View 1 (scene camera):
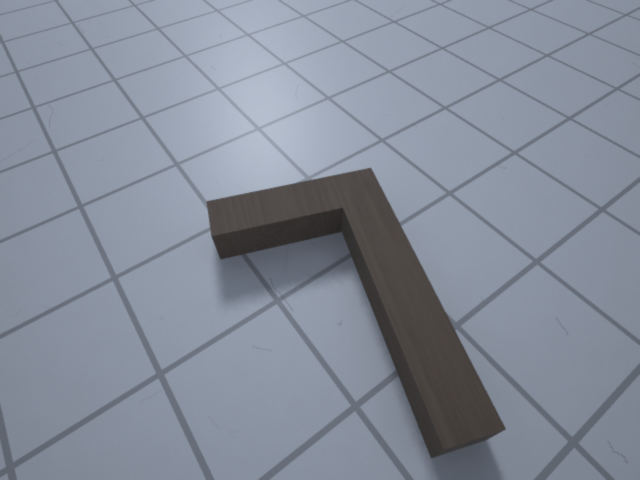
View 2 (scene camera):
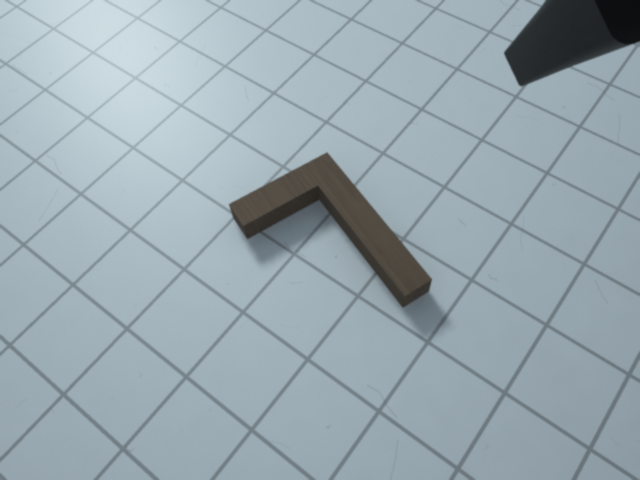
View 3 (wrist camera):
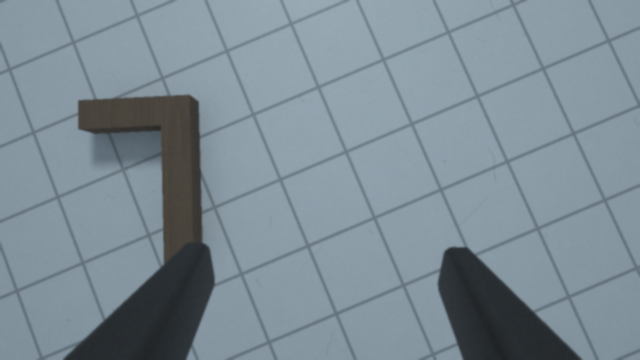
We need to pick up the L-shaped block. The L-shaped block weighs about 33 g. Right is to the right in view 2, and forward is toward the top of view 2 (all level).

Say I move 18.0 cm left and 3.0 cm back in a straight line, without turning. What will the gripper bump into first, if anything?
Nothing
